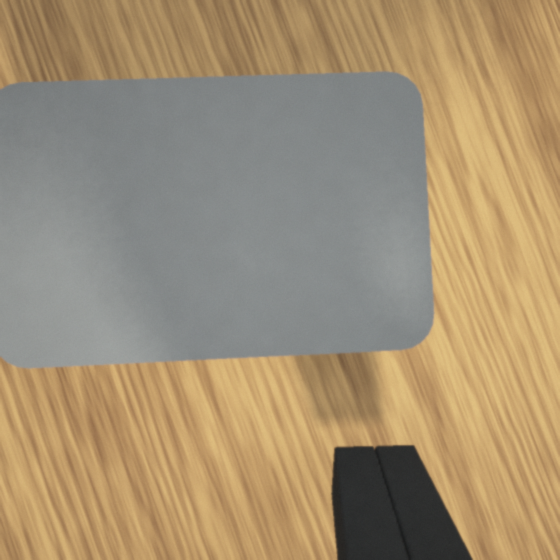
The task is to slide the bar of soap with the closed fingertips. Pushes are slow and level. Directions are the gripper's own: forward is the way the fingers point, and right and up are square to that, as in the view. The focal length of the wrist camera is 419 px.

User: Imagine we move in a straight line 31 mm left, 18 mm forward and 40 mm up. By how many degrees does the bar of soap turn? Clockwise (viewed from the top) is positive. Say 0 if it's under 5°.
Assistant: 0
